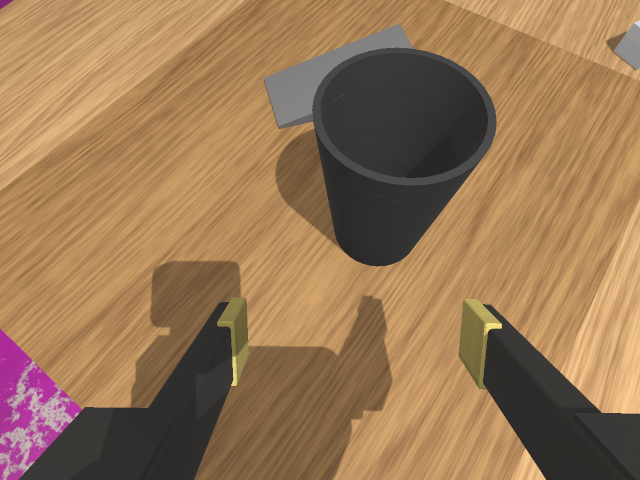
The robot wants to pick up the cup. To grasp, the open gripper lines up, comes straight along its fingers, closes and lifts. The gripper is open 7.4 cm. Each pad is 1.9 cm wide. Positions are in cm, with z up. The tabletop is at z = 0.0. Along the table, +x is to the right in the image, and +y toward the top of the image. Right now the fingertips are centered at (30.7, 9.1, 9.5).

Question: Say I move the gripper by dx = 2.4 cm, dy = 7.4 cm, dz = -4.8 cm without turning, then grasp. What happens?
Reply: It's held firmly, and lifts cleanly.

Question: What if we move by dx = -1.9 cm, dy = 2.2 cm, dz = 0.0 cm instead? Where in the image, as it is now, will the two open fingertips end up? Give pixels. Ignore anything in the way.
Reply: (201, 267) and (399, 269)

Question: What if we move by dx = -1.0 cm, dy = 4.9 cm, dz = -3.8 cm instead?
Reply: (248, 248) and (400, 249)

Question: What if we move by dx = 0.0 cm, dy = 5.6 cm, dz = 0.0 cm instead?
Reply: (258, 192) and (439, 193)

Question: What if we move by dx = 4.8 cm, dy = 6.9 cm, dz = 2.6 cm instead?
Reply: (380, 123) and (582, 123)
